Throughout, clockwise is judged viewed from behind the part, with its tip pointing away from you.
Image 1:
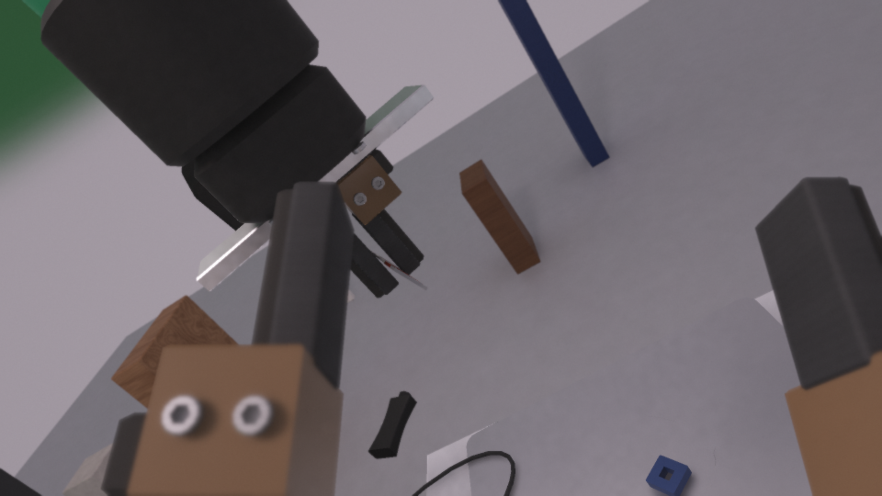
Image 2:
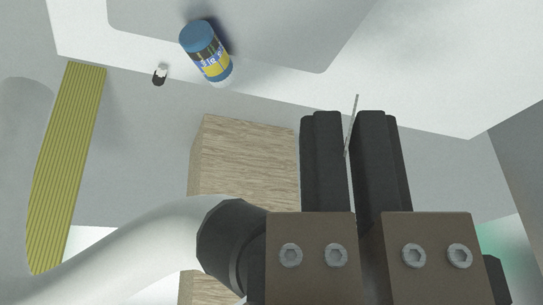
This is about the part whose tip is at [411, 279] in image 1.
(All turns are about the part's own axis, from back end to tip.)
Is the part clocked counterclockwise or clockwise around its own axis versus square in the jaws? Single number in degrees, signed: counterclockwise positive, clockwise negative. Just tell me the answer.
-15
